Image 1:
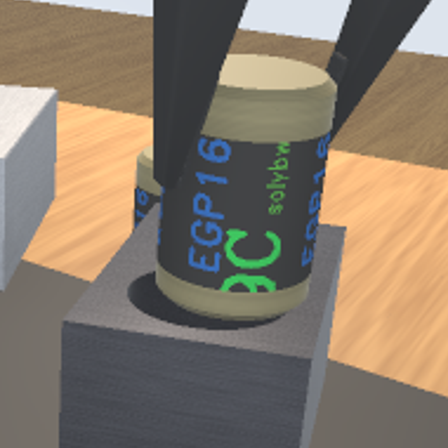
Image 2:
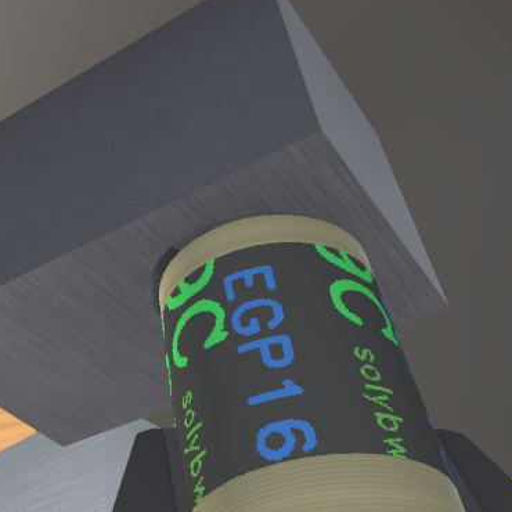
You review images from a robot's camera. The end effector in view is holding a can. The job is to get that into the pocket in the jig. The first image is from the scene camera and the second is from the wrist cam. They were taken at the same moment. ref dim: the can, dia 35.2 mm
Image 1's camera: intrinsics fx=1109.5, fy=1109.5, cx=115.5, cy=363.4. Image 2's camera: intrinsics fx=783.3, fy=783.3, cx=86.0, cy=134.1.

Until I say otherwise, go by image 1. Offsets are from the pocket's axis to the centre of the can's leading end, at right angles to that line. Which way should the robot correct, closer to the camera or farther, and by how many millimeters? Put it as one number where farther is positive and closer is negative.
+4 mm
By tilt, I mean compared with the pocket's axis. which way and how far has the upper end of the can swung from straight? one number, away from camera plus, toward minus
-2°
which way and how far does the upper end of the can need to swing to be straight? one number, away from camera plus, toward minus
+2°
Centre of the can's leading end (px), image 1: (230,290)
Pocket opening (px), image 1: (207,296)
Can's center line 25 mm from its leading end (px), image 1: (241,187)
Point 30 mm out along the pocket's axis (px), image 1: (219,172)
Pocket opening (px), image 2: (255,284)
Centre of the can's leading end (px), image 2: (260,277)
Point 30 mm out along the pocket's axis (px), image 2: (288,444)
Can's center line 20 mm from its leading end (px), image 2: (286,381)
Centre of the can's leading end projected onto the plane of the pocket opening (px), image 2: (256,261)
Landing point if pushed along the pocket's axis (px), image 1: (229,305)
